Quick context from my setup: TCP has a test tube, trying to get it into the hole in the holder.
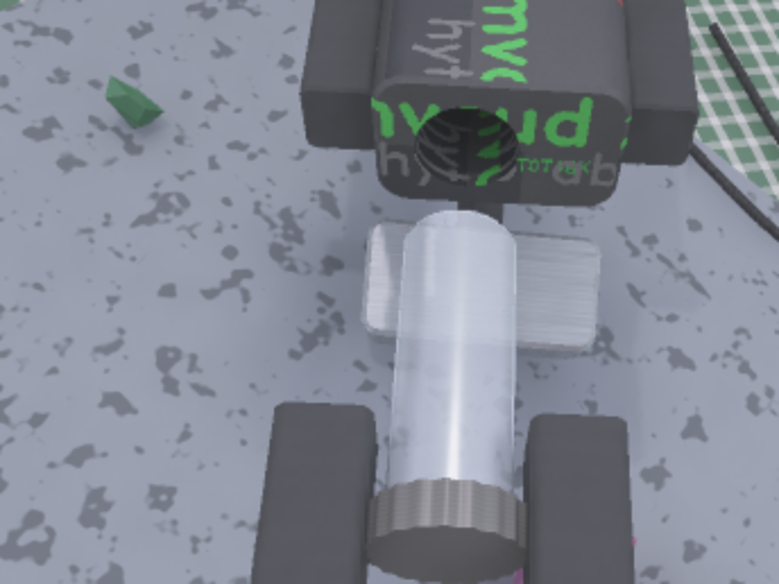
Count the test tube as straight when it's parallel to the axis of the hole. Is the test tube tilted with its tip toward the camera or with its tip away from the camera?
It's tilted 3° with its tip toward the camera.
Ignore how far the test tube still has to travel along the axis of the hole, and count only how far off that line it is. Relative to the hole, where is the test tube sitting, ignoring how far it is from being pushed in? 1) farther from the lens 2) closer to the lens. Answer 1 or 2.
2
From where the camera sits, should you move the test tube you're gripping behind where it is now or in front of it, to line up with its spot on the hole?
Behind
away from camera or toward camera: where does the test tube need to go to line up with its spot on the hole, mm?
away from camera, 5.9 mm
